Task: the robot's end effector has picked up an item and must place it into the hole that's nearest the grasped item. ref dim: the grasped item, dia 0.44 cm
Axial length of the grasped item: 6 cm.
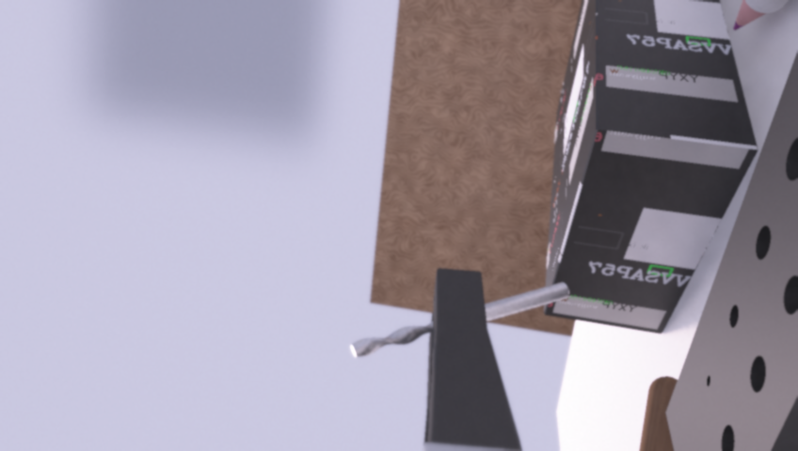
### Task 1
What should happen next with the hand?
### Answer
Swing the item's back end 22° toward the top of the picture and 24° to the far side, pivoting on its leading end. Shift the item 3 mm to the near side. Then slide it straight in.
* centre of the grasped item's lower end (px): (565, 289)
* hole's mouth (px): (734, 316)
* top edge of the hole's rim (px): (735, 304)
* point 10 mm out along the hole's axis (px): (694, 309)
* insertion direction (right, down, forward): [0.98, 0.15, -0.13]
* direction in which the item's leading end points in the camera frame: [0.93, -0.22, 0.28]
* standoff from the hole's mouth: 43 mm
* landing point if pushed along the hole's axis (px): (730, 315)
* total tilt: 32°
